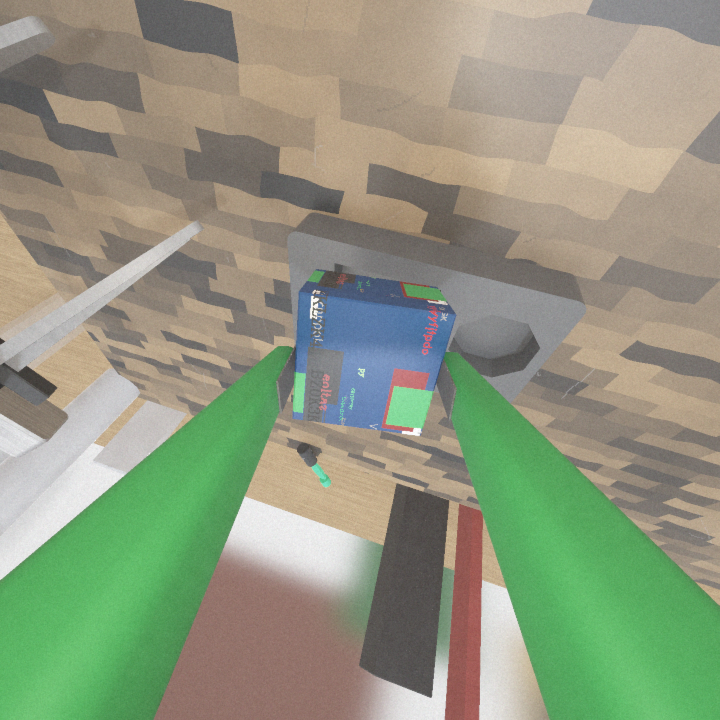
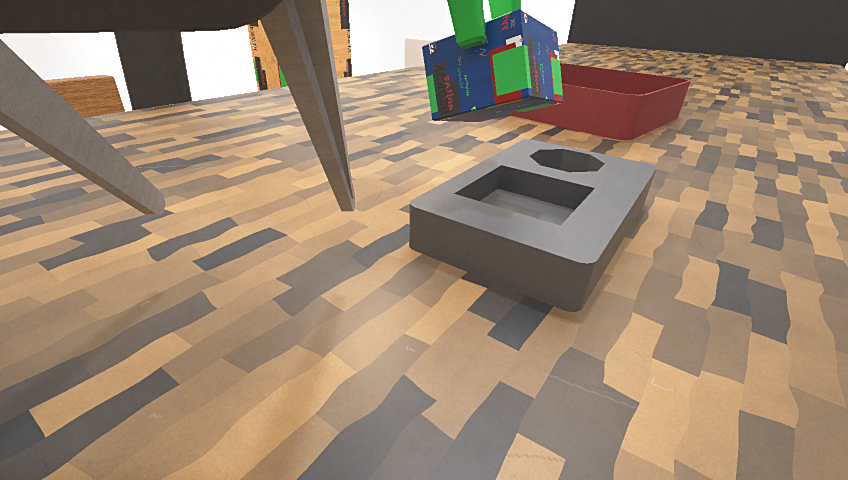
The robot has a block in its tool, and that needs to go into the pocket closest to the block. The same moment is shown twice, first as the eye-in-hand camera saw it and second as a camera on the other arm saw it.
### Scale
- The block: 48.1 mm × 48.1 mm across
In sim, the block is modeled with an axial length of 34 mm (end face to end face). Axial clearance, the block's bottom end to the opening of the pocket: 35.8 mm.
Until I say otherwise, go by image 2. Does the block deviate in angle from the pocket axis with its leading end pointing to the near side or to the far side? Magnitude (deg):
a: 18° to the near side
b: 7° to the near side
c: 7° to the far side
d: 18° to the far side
a

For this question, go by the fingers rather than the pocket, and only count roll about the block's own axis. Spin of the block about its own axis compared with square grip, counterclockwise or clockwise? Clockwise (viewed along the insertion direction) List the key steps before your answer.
Across its leading end, its midline runs from (458, 121) to (546, 100)
Square in the fingers, that would run from (455, 121) to (548, 101)
So it's rolled about 7° clockwise
Final answer: Clockwise

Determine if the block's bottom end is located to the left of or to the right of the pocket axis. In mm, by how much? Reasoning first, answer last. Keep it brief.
Leading end at (499, 111), pocket at (526, 190)
Gap along the axis ≈ 35.8 mm
Pushed straight in, it lands at (490, 180)
Its miss has a component of 37.1 px left
Scale that way ≈ 1.94 px/mm
Offset = 37.1 / 1.94 = 19.1 mm
Final answer: 19.1 mm left

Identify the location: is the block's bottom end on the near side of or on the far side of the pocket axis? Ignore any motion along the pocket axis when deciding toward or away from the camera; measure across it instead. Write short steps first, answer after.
Image 2: leading end at (499, 111), pocket at (526, 190)
Image 1: leading end at (367, 333), pocket at (378, 318)
Let g be the gap along the axis, d the offset away from image 2's camera, and s the offset to the right in image 2
s ≈ -19.1 mm
In image 2 it looks 36.0 mm out along the axis: 0.93 g + 0.37 d + 0.02 s = 36.0
In image 1 it looks -2.0 mm across the axis (right is positive): 0.87 d + 0.49 s = -2.0
Solving: g = 35.8 mm, d = 8.5 mm
Final answer: Far side

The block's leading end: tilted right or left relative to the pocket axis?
Right

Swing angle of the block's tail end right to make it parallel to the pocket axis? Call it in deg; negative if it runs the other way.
15
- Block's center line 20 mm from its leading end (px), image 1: (367, 354)
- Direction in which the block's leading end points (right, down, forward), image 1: [0.04, -0.46, 0.89]
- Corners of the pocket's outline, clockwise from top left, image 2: (453, 193), (501, 165), (595, 188), (560, 225)
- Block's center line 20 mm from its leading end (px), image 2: (494, 69)
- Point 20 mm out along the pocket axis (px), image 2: (533, 152)
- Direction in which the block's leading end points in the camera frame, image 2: [0.15, 0.97, 0.18]
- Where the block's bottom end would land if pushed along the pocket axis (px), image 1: (386, 287)
